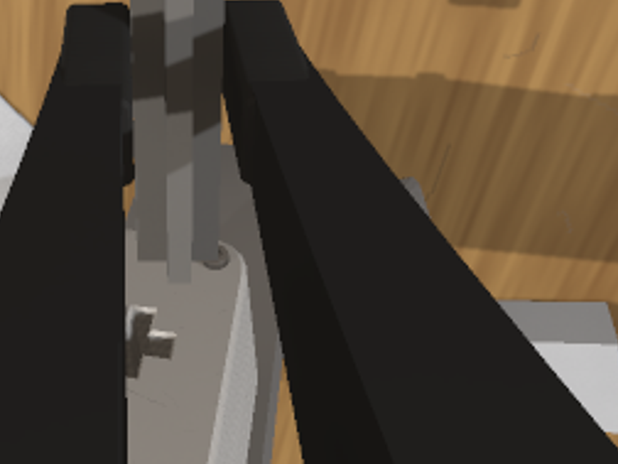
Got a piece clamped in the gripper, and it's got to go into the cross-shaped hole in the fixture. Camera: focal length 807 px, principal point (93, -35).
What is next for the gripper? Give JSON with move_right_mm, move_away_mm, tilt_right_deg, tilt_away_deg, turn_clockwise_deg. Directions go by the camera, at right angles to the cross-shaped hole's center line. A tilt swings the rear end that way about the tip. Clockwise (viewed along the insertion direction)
{"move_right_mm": -8.6, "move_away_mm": 2.1, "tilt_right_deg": -7, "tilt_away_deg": -1, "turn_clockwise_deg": 16}
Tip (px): (177, 255)
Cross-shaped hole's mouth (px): (134, 340)
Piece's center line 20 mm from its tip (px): (176, 141)
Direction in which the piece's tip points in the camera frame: [0.04, 0.91, 0.40]
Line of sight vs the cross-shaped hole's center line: 40°
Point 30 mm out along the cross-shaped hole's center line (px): (105, 192)
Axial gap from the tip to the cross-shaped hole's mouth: 1.82 cm
